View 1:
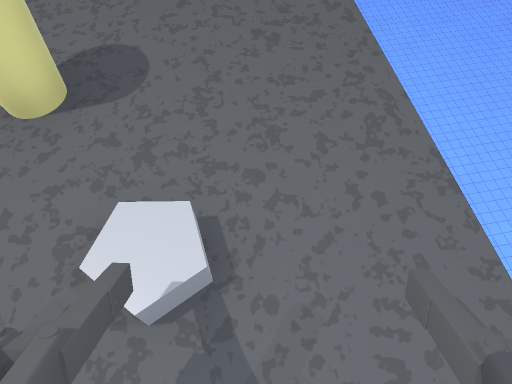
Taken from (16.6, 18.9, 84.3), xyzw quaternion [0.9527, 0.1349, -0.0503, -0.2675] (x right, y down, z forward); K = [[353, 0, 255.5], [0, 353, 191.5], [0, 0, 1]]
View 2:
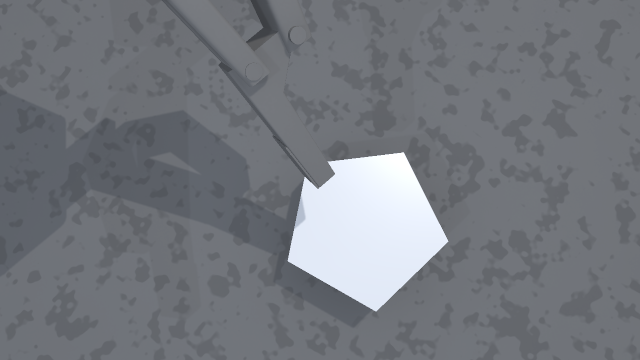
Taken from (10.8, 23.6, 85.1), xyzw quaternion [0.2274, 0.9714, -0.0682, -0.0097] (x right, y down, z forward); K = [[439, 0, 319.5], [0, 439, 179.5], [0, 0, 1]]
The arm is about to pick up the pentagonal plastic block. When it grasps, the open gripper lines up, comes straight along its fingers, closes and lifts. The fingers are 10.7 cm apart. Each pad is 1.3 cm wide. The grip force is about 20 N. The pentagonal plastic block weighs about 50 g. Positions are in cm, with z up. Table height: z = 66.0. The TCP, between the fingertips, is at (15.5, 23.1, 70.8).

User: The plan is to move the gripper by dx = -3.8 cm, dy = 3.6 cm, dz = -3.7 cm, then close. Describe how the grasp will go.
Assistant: A finger hits the pentagonal plastic block on the way in.
